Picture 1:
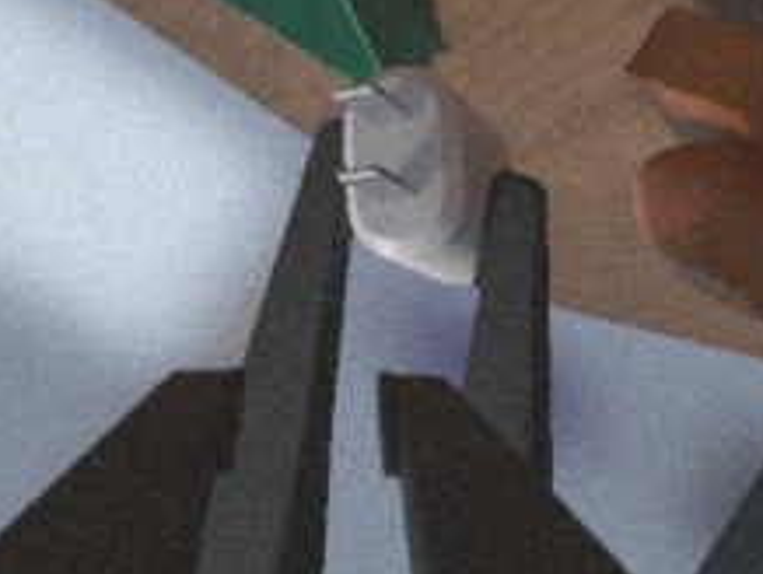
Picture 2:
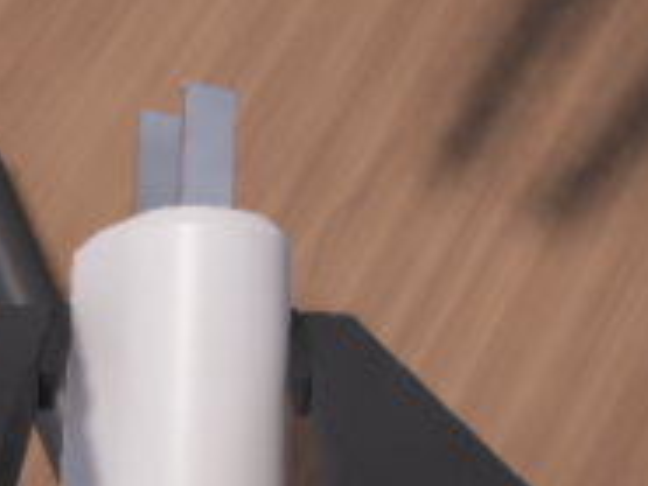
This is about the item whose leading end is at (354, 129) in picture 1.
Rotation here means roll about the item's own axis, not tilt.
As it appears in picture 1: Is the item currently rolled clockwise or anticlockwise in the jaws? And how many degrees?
26° anticlockwise
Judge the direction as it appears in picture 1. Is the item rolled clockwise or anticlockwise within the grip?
Anticlockwise
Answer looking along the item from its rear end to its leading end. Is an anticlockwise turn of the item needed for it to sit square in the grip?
Yes
